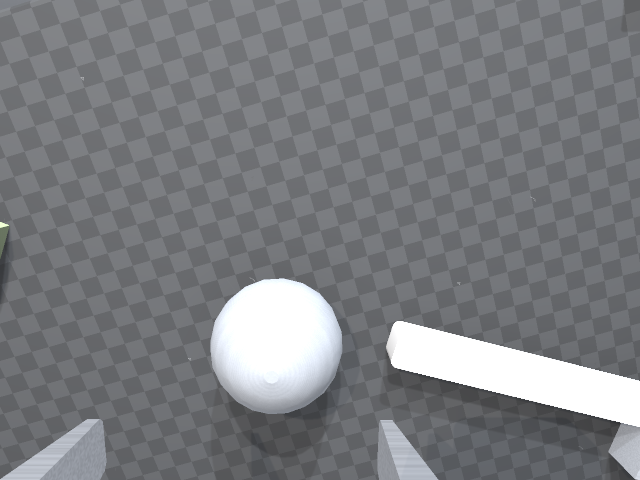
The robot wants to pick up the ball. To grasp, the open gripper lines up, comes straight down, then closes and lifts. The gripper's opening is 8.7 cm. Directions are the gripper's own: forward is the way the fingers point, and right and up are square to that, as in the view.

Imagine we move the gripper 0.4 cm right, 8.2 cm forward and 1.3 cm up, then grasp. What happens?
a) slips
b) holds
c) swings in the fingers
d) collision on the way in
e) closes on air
a

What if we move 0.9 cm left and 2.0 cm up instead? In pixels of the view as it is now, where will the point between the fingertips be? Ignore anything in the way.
[213, 385]

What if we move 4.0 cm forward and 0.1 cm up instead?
[257, 375]

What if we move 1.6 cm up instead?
[241, 397]

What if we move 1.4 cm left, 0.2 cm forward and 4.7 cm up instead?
[195, 299]

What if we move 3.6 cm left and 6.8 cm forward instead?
[186, 347]

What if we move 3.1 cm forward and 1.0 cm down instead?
[254, 414]
